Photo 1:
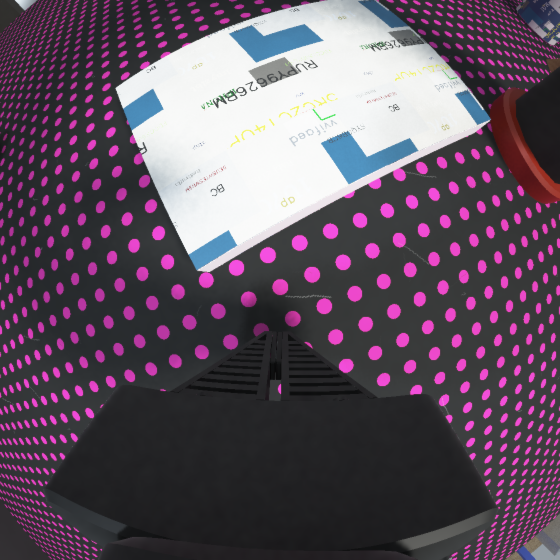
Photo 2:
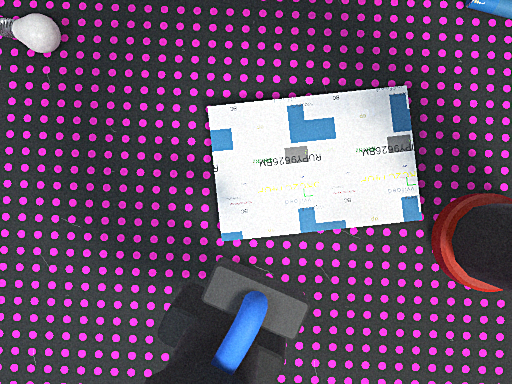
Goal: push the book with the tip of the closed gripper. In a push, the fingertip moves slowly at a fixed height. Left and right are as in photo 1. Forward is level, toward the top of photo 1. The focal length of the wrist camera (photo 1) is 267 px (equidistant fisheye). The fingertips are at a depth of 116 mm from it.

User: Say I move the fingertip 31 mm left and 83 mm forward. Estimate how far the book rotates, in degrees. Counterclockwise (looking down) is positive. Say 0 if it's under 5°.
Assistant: -21

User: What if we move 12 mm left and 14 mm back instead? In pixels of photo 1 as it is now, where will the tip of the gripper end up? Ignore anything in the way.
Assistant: (251, 370)

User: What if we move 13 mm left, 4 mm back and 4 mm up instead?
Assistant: (247, 351)

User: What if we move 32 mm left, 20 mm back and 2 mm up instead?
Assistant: (207, 380)

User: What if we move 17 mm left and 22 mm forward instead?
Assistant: (239, 289)

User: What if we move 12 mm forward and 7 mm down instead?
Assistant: (277, 310)

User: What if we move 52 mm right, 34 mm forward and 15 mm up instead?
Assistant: (404, 261)

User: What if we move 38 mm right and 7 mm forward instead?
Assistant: (361, 323)
